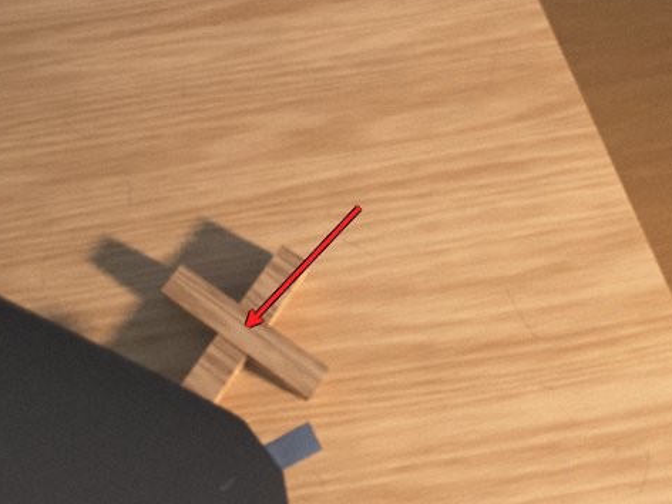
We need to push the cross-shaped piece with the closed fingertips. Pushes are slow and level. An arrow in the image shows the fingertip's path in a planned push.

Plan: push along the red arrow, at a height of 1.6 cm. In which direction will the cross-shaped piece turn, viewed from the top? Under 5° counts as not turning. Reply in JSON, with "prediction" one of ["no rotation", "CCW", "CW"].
{"prediction": "no rotation"}
